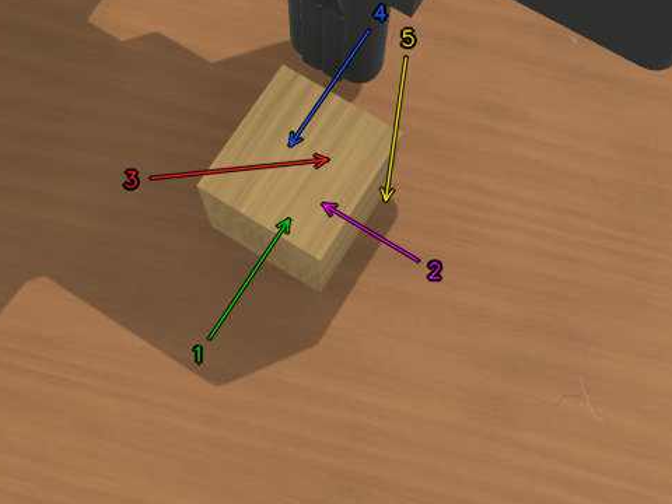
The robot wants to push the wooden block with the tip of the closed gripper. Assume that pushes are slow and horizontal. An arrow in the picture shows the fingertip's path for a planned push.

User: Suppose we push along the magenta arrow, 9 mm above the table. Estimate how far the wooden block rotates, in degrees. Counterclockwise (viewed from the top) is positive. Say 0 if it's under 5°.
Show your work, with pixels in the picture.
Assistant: The push goes from (418, 260) to (323, 204).
In the picture, it goes mostly left.
The center of mass is at (302, 182). Projected to the push's height, it's at (302, 192).
The push's line passes through the center of mass.
Pushing left, through the center of mass, slides it with almost no turn.
Answer: 0
